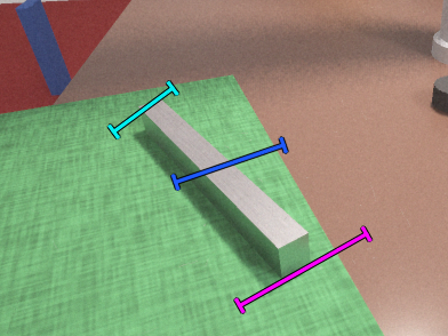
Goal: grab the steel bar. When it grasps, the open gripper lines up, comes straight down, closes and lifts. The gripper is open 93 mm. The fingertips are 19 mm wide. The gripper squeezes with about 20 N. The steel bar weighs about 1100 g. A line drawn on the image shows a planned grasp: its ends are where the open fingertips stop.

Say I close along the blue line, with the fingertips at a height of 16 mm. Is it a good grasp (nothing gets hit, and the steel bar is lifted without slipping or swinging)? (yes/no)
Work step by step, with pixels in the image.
Open fingertips: (175, 182) and (283, 145)
Way in: clear.
The fingers overlap it by 12 mm from their tips.
Width at the pads: 21 mm
Once gripped, the pads press on it head-on.
Weight: about 1100 g
Center of mass: (209, 171), 1 mm horizontally from the middle of where it's gripped
The pads can hold that.
Answer: yes
